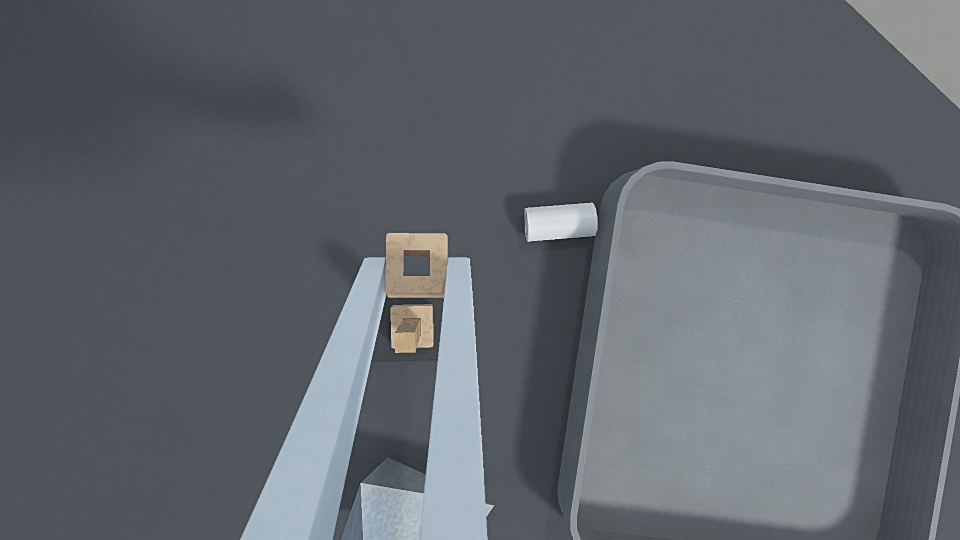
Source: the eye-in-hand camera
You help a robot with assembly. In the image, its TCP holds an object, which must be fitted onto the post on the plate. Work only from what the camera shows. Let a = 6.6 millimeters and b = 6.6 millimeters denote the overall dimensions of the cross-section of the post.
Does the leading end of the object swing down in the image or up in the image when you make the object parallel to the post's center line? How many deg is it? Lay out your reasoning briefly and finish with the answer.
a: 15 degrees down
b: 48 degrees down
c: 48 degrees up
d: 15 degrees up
Leading end at (416, 268)
10 mm back along its center line: (416, 260)
If it were straight, that would be at (414, 270)
The difference has a component of 10.0 px up in the image
At about 3.83 px/mm, that's 10.0 / 3.83 = 2.6 mm
Its rear end leans asin(2.6 / 10) = 15° that way, so its leading end points down in the image
Answer: d
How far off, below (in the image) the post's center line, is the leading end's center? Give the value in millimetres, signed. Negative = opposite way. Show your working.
Leading end at (416, 268), post at (404, 342)
Gap along the axis ≈ 34.9 mm
Pushed straight on, it lands at (422, 263)
Its miss has a component of 78.6 px up in the image
Scale that way ≈ 3.02 px/mm
Offset = 78.6 / 3.02 = 26.0 mm
Answer: -26.0
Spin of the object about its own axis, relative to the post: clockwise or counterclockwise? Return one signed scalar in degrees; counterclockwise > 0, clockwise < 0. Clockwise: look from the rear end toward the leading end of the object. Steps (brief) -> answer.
Across its leading end, its midline runs from (387, 268) to (446, 268)
Matched to the post, that would run from (387, 269) to (446, 268)
So it's rolled about 1° clockwise
Answer: -1
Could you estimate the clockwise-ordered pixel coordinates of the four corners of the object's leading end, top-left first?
(387, 239), (446, 240), (446, 297), (386, 297)
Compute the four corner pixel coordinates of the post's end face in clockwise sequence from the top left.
(394, 332), (414, 332), (415, 352), (395, 352)
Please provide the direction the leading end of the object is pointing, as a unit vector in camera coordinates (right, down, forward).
[-0.10, 0.22, 0.97]
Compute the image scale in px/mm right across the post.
3.0
